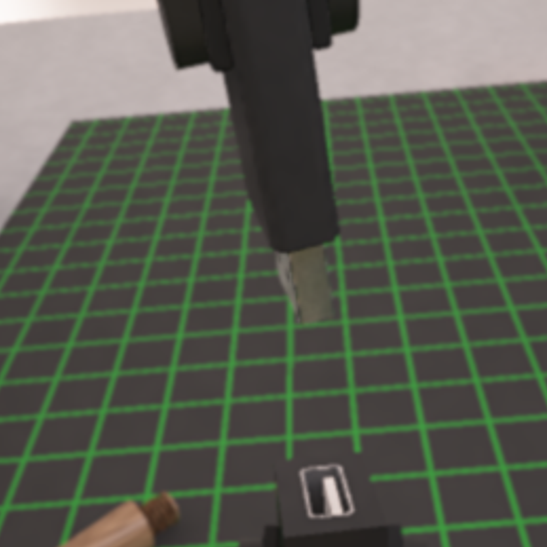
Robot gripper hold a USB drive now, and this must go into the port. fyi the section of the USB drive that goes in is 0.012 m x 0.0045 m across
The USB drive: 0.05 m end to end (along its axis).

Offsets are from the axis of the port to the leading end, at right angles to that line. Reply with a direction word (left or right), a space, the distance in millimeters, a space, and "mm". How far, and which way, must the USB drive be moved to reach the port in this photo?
right 1.0 mm
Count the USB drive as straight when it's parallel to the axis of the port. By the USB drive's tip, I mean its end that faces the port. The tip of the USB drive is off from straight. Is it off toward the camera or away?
away
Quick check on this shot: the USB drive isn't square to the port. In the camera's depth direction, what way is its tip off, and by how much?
Away from the camera, 18°
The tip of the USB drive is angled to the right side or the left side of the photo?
It is angled to the right side.
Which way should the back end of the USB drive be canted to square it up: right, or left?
It should be canted right.
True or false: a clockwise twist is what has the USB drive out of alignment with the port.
False
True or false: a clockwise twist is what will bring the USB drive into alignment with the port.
True
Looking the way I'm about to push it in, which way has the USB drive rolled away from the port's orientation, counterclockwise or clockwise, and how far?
Counterclockwise, 7°.
